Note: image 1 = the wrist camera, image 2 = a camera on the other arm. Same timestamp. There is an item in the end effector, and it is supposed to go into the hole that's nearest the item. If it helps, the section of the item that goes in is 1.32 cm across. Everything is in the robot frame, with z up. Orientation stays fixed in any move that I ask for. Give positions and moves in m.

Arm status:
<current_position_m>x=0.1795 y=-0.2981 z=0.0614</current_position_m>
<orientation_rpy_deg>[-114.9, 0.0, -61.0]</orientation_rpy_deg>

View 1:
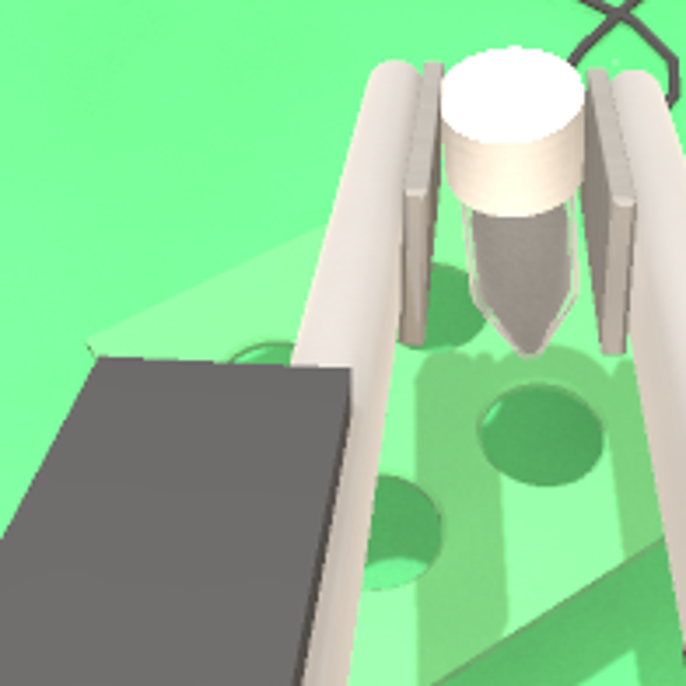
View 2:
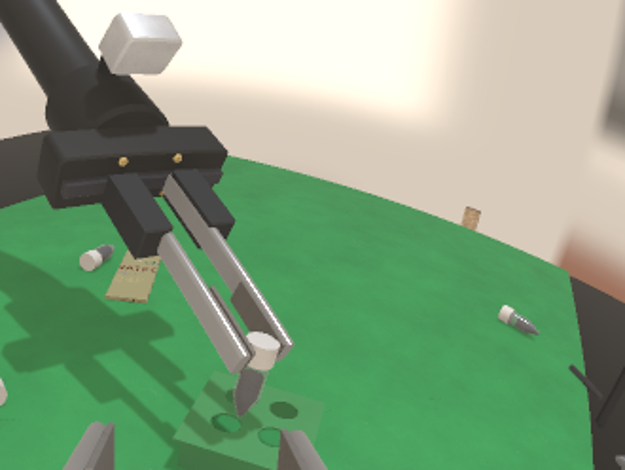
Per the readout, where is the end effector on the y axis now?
-0.2981
